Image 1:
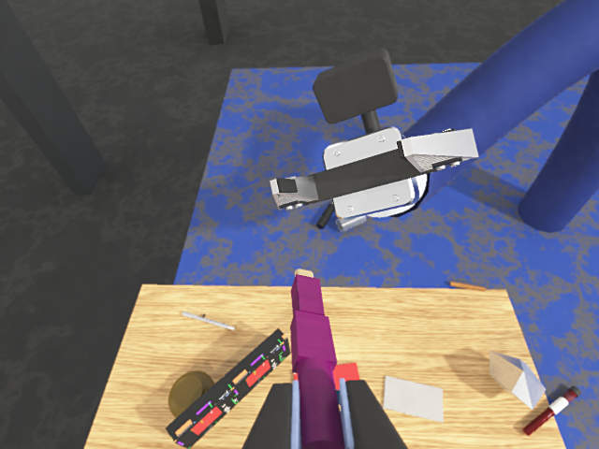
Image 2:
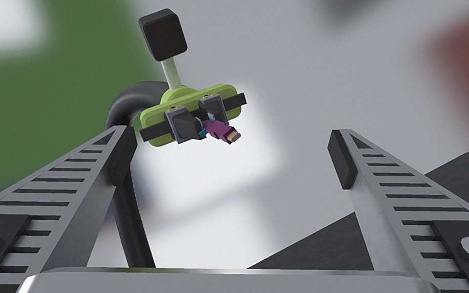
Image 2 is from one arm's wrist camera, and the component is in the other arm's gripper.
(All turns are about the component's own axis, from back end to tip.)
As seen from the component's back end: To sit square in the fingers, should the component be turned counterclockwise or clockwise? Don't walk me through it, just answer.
counterclockwise

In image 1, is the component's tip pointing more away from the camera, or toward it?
away

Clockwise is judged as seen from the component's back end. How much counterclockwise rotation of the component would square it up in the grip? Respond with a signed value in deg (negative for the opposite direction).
19

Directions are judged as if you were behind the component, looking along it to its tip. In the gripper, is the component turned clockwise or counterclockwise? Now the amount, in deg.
19° clockwise

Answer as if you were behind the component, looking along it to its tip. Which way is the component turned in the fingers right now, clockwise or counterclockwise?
clockwise
